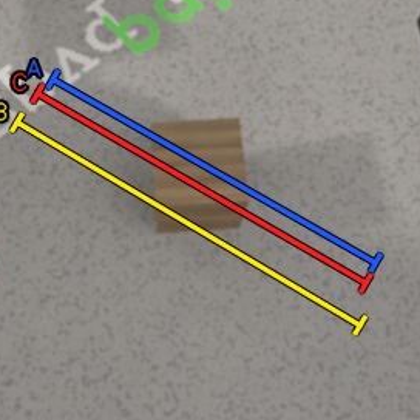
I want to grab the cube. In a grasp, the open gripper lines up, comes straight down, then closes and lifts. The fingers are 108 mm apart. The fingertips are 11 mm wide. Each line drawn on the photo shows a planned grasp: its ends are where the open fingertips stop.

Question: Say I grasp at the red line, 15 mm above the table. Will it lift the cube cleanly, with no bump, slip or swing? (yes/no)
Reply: yes
